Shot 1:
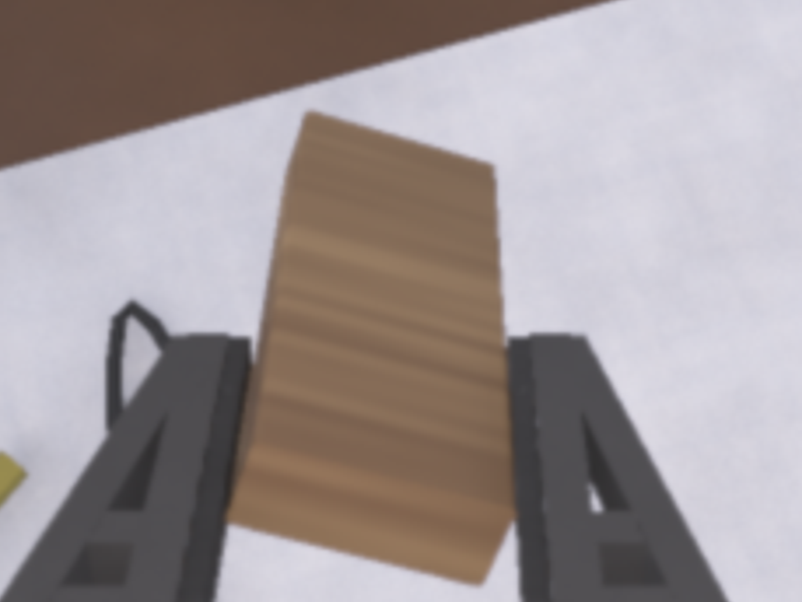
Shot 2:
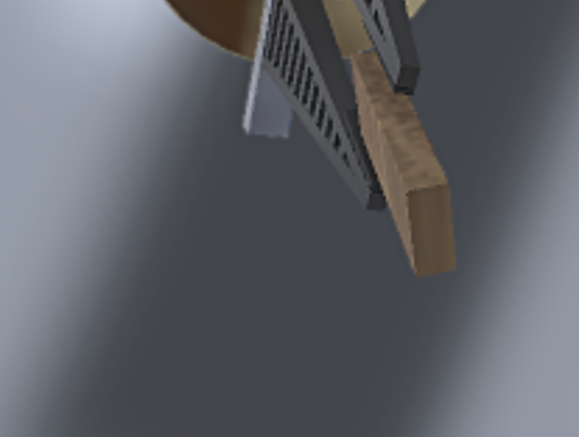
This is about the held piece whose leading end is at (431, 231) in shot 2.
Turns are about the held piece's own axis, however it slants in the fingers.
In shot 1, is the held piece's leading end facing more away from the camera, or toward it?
Away
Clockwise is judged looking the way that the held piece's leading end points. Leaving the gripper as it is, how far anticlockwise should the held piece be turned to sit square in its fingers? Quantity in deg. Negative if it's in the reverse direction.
19
